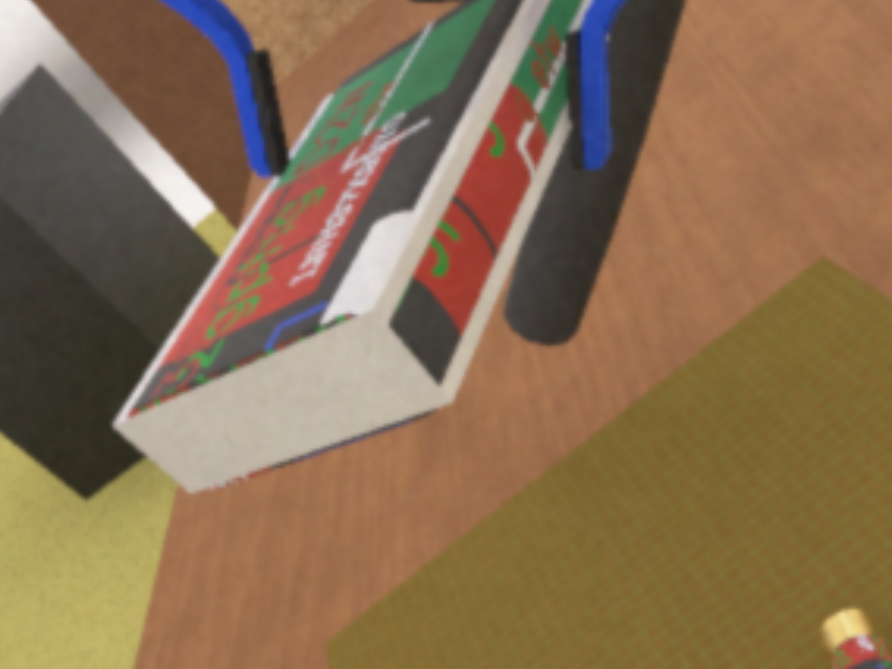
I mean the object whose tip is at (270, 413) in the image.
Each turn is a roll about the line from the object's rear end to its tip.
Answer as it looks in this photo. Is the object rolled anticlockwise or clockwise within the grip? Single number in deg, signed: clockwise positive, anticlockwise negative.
-25
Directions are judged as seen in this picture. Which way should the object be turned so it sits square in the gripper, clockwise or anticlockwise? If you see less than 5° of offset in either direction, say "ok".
clockwise
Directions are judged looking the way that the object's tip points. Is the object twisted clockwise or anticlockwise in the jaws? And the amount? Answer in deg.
clockwise, 25°
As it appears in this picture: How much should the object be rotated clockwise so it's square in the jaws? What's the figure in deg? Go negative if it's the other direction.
25
